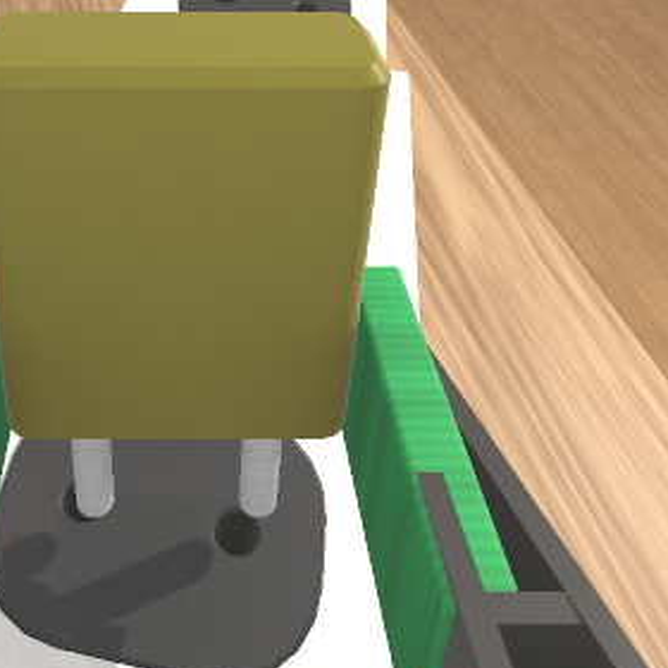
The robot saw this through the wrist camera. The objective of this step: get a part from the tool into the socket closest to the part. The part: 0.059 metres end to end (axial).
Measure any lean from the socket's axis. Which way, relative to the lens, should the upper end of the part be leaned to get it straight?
Toward the lens

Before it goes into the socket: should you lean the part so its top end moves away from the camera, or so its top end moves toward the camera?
toward

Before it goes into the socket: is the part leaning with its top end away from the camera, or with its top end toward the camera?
away

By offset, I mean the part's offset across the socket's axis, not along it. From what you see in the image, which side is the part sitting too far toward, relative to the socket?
The right

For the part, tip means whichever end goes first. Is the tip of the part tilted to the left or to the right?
The tip is tilted to the right.

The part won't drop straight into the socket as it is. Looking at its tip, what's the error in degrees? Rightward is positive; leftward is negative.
+3°

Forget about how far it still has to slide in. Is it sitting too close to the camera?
Yes

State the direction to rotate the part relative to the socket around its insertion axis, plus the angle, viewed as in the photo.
clockwise, 11°

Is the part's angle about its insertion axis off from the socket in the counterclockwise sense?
Yes.

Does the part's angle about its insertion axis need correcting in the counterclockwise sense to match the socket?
No.
